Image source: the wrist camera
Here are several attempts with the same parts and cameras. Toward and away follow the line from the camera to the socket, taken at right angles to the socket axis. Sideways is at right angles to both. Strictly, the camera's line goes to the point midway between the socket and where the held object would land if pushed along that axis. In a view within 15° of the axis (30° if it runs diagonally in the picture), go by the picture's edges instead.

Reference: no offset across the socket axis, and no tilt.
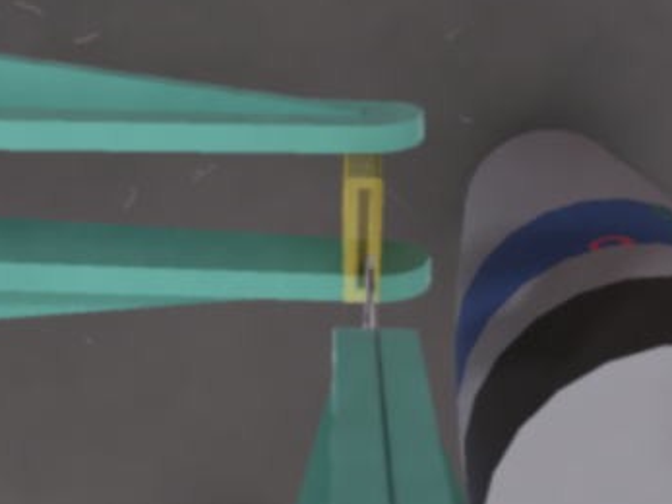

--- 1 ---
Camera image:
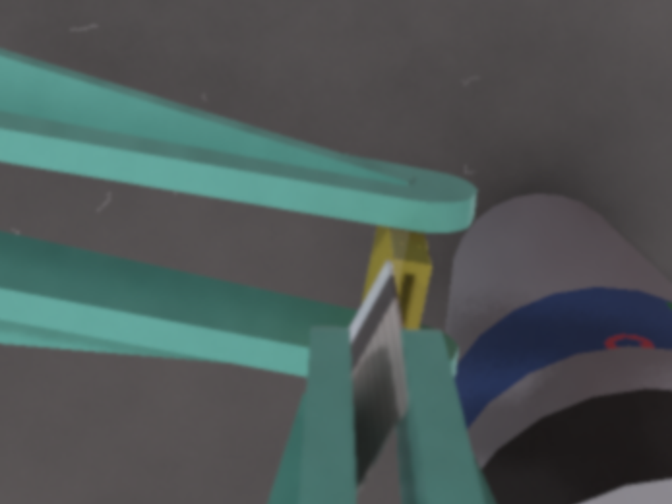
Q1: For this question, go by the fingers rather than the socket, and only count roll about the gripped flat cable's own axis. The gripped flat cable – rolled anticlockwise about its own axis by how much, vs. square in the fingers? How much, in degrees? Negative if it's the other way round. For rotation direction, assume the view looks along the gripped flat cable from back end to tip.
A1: -26
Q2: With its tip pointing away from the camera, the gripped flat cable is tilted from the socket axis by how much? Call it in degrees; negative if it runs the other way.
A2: 0
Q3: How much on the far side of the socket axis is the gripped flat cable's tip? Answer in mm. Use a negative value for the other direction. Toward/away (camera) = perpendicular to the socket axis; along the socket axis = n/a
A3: -3.9

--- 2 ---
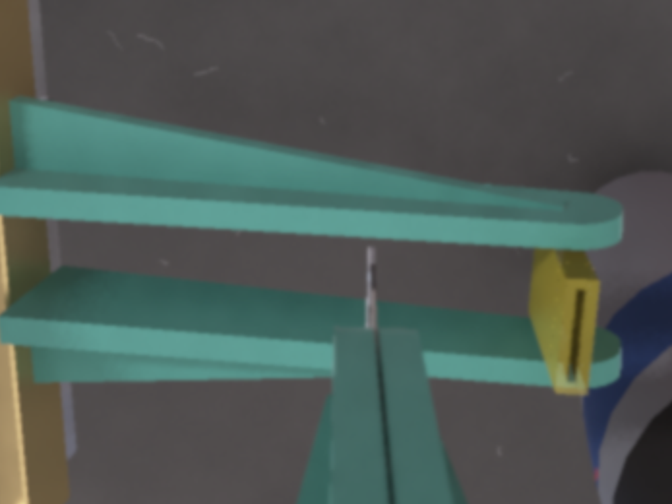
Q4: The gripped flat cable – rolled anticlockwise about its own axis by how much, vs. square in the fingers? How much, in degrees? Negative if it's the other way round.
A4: 0
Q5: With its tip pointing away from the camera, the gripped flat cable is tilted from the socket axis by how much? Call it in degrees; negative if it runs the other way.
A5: -2
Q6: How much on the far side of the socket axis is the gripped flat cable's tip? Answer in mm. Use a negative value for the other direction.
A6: -23.7

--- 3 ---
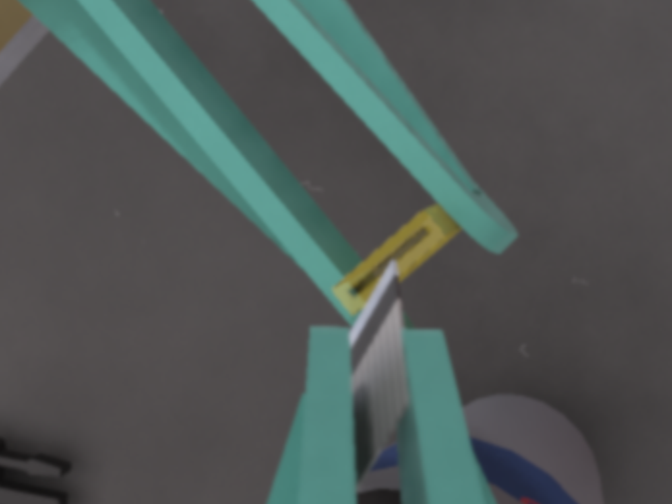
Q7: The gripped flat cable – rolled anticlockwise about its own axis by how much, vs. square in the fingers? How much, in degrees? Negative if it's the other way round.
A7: -27
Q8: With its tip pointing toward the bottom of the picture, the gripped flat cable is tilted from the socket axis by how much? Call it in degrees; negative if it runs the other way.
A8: -15
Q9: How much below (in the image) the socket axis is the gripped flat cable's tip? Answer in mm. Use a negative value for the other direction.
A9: 1.6

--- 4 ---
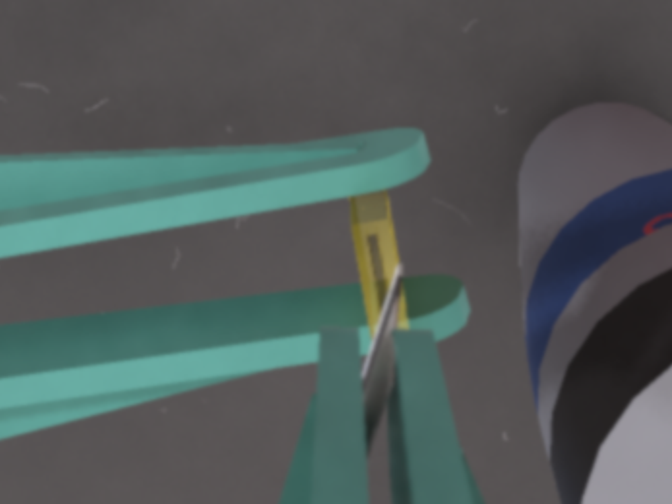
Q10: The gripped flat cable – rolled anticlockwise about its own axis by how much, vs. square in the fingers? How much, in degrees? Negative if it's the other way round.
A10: -15
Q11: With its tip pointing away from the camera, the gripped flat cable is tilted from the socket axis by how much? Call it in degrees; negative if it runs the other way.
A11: 3
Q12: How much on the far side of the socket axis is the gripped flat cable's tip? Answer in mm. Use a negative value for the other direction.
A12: 0.1

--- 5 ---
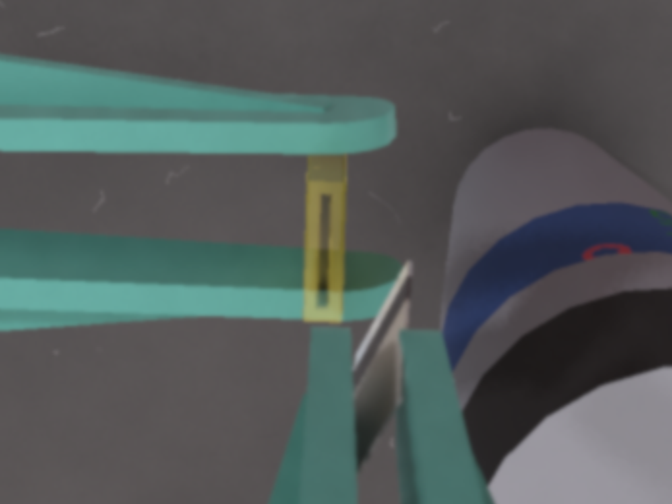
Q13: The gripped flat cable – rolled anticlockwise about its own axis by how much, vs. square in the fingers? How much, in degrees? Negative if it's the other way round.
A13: -25
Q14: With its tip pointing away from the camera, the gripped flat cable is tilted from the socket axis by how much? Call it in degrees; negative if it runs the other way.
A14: 0
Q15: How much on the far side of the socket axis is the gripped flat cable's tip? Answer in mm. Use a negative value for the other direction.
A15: 5.6

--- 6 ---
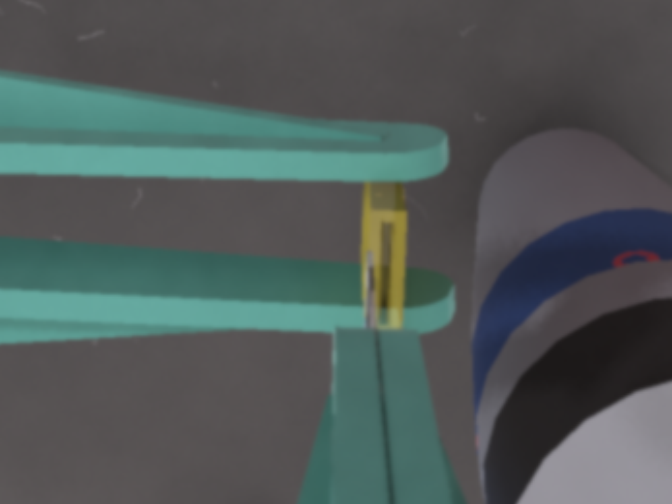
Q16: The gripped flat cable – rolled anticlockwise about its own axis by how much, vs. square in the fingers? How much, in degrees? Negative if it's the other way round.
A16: 0
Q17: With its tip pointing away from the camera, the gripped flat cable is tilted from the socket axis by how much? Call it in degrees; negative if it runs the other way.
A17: 0
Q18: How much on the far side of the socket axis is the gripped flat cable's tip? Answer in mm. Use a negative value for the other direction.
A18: -2.3

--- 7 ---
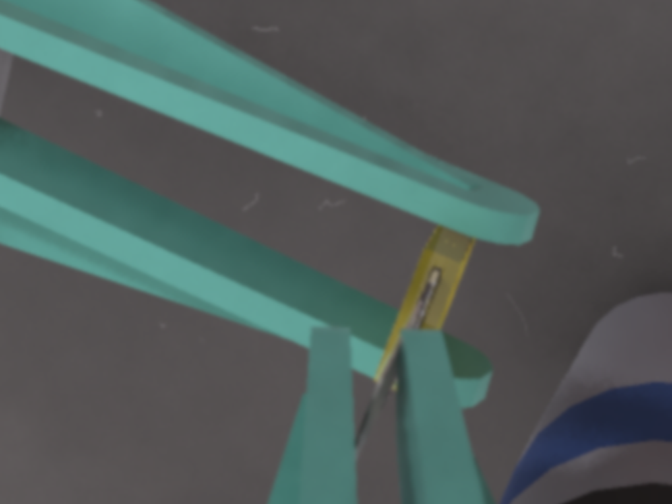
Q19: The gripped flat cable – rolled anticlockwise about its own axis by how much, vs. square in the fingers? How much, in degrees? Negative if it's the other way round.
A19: -18
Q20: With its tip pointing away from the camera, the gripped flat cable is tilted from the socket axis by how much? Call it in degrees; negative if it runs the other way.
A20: 0
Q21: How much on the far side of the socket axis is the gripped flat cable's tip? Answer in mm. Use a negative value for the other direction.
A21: -0.1
